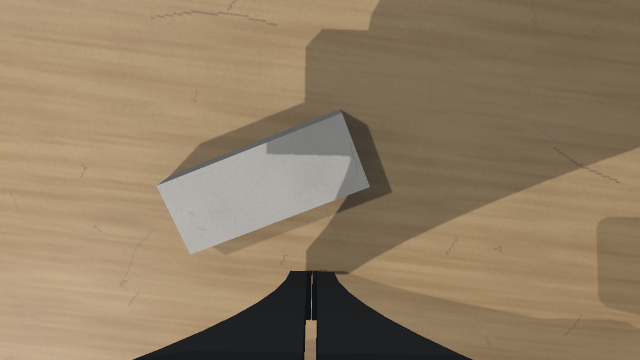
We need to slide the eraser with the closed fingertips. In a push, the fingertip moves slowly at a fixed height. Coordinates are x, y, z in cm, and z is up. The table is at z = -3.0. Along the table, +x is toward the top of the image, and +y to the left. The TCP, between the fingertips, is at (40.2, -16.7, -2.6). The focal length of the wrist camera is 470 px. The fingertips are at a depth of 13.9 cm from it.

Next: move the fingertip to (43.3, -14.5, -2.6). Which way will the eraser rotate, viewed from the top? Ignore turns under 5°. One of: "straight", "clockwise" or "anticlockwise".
clockwise

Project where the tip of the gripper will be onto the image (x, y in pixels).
(230, 178)
